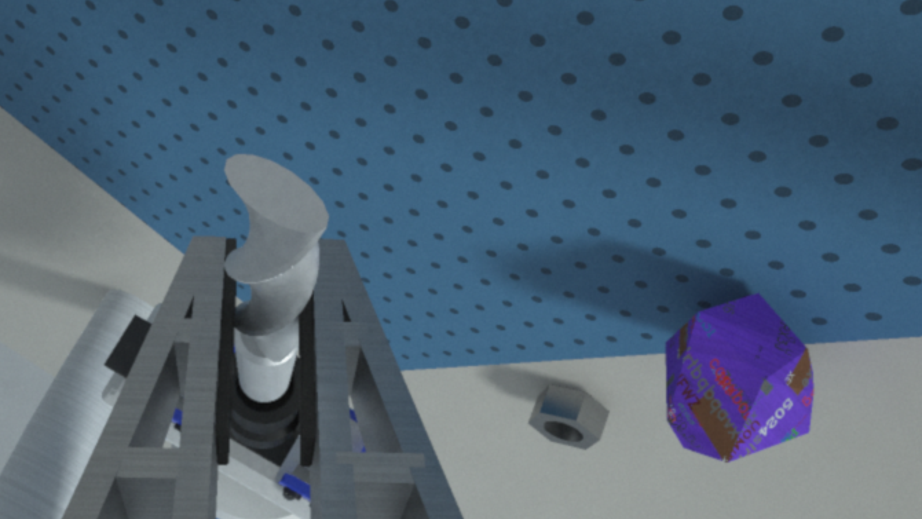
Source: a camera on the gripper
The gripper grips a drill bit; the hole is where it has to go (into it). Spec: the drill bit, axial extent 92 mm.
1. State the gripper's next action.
It's lined up and straight, so slide it straight in.
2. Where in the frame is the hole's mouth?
(264, 381)
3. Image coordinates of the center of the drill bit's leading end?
(264, 377)
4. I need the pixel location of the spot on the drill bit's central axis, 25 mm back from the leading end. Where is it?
(265, 353)
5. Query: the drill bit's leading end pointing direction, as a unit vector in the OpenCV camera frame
[-0.01, 0.21, 0.98]
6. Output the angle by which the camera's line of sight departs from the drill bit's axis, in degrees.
9
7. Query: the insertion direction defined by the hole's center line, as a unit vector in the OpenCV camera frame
[-0.01, 0.21, 0.98]
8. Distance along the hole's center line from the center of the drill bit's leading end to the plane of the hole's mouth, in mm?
Hard to tell from nearly end-on: probably 0 to 13 mm. A look from the side would help.
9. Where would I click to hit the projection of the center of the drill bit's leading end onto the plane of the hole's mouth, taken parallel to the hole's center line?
(263, 384)
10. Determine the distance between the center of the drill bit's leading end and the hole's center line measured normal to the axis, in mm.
0.5
